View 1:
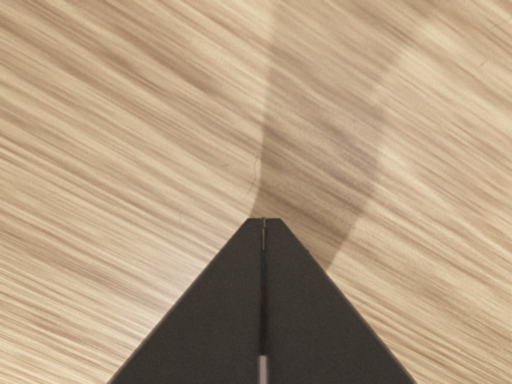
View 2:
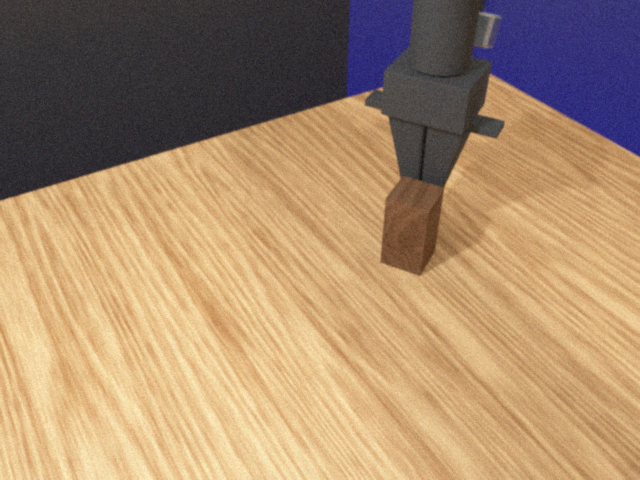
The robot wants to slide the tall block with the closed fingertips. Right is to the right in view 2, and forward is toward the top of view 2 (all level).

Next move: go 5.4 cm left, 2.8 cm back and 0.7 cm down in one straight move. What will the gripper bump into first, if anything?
The tall block
